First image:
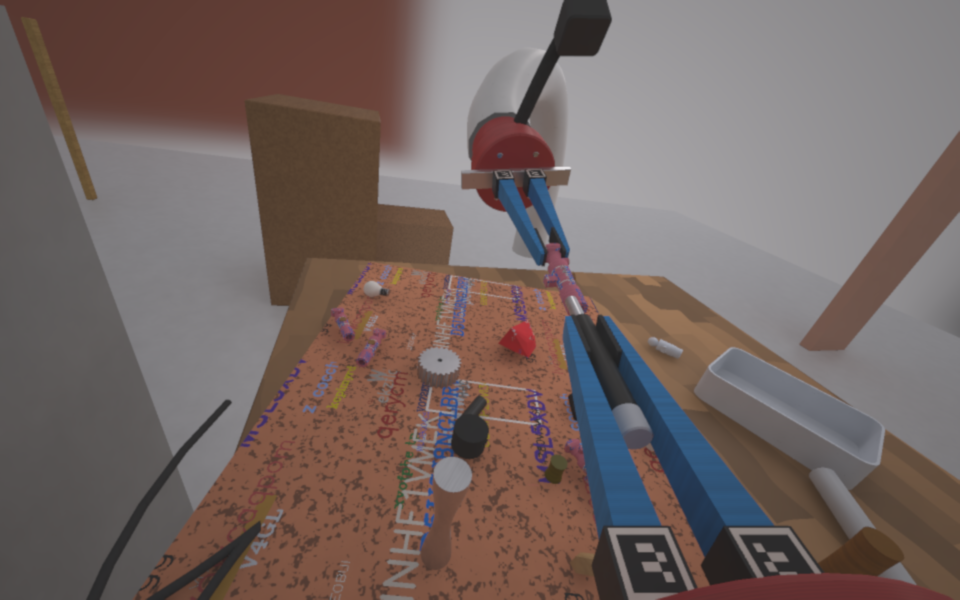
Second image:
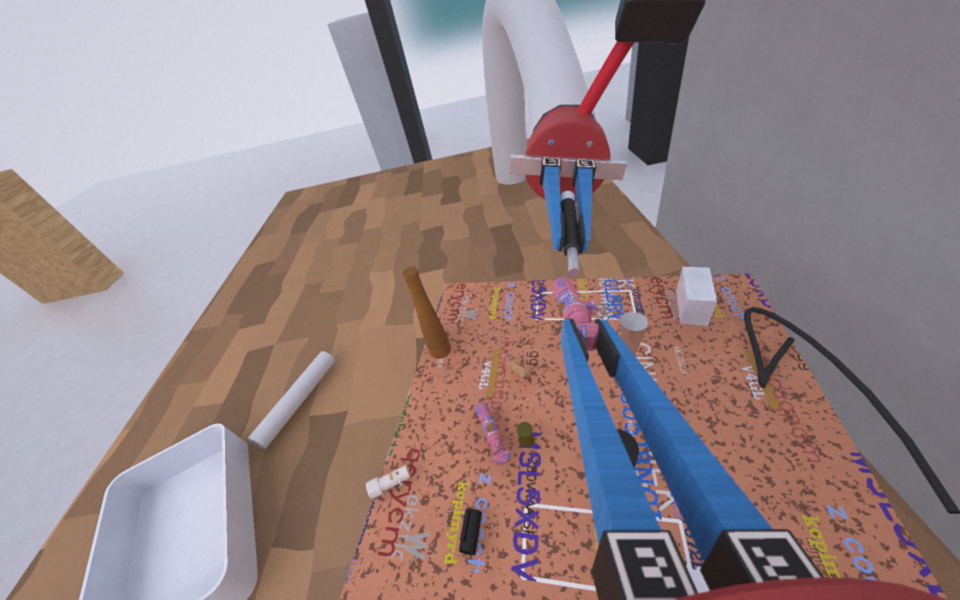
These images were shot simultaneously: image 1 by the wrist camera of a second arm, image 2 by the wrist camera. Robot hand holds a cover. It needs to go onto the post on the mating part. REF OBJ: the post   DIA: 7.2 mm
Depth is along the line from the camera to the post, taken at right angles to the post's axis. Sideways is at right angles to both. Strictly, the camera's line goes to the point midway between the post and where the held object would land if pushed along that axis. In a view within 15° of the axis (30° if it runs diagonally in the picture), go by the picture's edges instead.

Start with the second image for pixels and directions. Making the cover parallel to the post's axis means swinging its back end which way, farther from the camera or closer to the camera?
Farther

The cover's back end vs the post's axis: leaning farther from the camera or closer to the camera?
Closer

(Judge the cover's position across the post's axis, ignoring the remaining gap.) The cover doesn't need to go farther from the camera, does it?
No, it doesn't.

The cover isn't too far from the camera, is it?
Yes, it is.

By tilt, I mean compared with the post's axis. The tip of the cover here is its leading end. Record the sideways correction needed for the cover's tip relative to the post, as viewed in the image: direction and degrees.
Right, 11°

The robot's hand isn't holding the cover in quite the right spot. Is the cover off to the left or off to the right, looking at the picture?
It's off to the left.

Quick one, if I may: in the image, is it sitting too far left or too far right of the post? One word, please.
left

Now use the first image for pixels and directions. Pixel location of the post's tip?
[570, 301]

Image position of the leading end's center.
[577, 310]

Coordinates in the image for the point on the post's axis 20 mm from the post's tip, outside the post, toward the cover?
[563, 285]

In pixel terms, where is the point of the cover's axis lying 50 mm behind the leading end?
[554, 259]

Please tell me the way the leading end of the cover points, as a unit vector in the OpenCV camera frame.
[0.15, 0.70, -0.70]

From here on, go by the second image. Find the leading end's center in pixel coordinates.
[562, 286]

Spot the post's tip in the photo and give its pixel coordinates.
[574, 272]

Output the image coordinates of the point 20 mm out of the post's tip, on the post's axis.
[576, 293]

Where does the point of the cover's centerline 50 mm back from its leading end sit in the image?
[581, 328]

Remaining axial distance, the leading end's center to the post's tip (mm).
3.9 mm

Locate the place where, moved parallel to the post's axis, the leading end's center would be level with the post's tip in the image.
[562, 282]

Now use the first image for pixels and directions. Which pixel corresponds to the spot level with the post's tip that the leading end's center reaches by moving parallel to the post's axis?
[579, 313]

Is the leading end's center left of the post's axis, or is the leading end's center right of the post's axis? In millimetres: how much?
Right, 1.4 mm

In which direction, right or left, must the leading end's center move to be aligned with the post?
Left

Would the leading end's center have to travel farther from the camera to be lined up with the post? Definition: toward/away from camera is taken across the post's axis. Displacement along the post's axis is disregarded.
No

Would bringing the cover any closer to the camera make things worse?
No
